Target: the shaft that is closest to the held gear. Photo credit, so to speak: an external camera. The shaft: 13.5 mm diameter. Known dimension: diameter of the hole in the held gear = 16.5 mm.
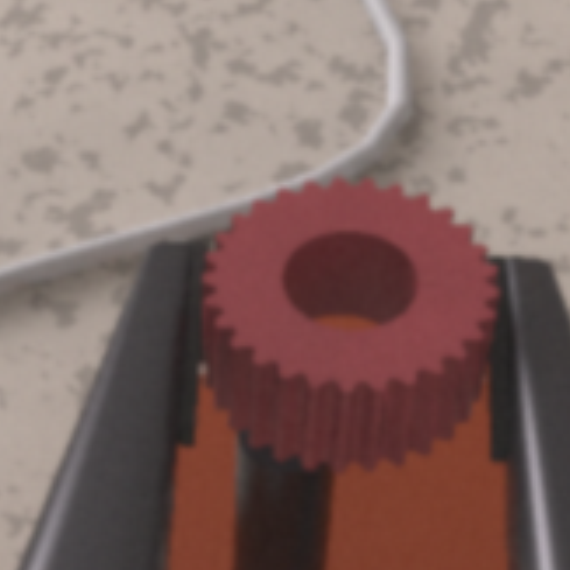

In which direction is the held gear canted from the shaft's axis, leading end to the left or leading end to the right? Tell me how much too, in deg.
0°
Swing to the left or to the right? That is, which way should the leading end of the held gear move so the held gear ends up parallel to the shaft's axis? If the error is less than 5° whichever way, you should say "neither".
neither
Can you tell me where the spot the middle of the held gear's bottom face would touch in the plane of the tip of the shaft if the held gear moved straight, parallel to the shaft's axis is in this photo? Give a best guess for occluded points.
(336, 435)
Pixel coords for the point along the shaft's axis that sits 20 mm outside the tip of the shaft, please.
(294, 329)
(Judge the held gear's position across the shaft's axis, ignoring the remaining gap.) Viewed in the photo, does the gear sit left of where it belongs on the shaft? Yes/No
No
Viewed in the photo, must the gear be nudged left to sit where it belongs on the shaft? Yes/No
Yes
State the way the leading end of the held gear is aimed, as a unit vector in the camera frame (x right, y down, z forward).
[0.03, 0.61, 0.80]
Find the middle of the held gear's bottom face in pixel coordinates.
(342, 363)
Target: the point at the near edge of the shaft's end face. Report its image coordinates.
(284, 472)
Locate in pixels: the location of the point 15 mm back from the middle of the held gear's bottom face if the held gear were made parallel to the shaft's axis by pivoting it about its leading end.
(350, 281)
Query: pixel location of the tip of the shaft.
(288, 432)
